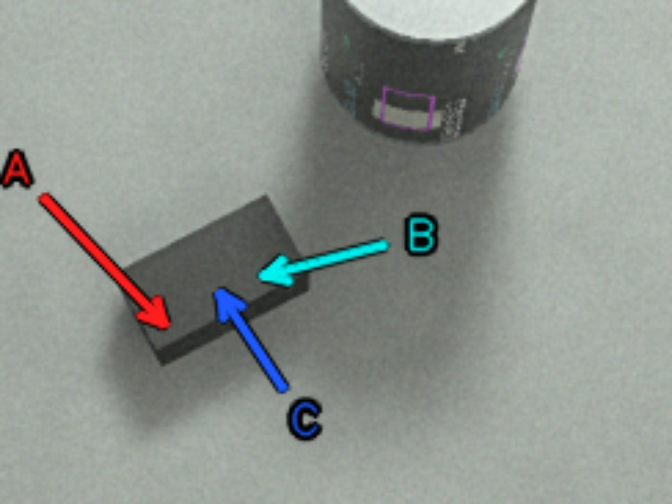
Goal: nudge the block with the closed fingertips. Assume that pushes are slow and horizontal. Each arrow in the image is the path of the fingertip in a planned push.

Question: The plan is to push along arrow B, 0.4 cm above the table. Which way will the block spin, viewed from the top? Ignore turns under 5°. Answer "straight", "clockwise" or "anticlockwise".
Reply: straight
